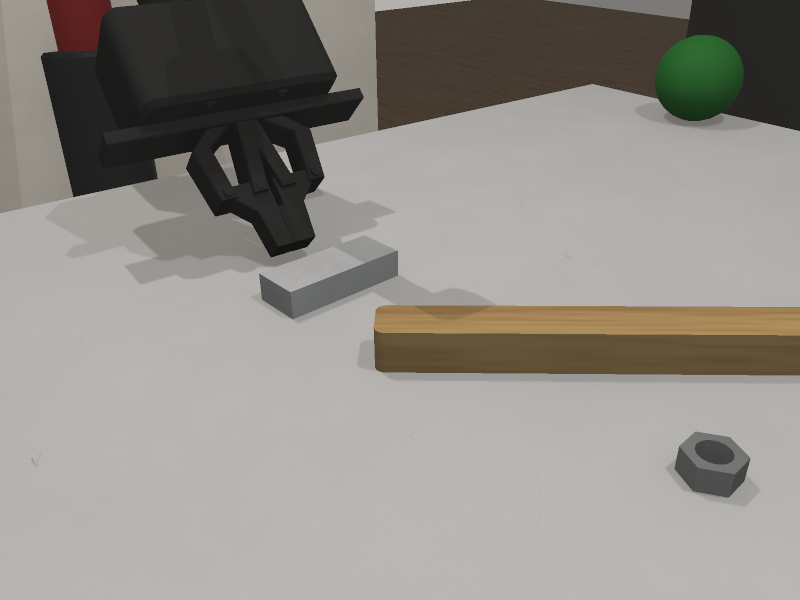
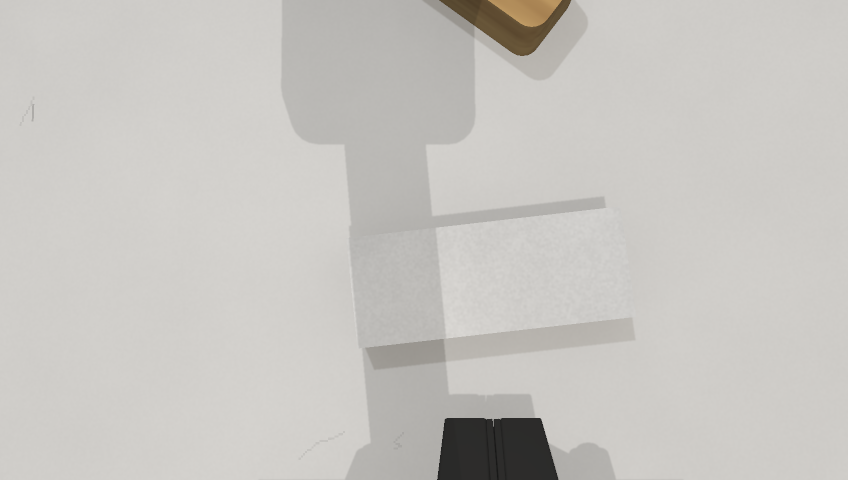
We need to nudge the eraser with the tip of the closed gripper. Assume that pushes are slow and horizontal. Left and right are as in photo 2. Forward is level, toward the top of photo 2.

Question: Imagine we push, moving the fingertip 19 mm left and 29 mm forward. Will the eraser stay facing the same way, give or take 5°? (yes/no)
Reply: no
